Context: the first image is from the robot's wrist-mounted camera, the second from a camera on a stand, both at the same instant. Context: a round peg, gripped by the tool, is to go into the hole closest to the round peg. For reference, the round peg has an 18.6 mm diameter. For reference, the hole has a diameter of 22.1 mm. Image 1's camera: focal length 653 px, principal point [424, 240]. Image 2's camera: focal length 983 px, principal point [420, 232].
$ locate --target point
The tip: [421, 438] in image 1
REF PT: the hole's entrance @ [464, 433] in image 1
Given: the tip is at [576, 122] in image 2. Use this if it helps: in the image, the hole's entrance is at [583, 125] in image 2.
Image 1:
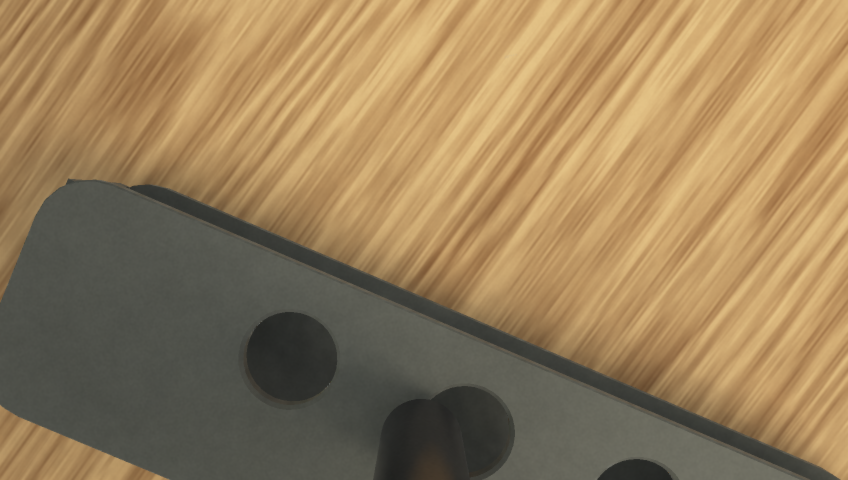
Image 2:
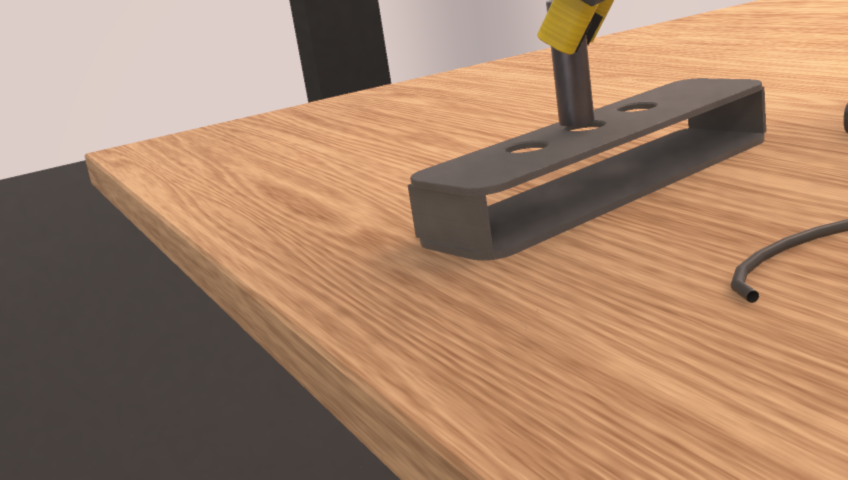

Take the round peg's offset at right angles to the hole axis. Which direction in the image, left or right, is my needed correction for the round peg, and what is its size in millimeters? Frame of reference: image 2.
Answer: Right, 3.6 mm
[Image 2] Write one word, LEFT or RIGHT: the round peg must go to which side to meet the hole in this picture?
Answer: RIGHT
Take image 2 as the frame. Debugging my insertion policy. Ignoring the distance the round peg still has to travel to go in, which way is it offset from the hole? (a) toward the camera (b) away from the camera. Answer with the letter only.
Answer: a
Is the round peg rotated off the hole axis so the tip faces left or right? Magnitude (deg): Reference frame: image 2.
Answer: 0 deg
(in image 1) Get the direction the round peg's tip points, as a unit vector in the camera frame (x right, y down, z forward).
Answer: [-0.01, -0.05, 1.00]
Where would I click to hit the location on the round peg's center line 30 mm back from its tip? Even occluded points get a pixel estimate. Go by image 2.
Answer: [570, 65]
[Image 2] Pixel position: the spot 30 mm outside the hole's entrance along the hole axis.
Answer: [578, 69]
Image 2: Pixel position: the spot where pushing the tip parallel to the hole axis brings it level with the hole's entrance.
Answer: [577, 130]
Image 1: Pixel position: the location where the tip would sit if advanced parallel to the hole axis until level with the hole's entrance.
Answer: [421, 432]
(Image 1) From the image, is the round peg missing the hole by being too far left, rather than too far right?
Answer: Yes
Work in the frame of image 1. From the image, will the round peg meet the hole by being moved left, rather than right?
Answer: No
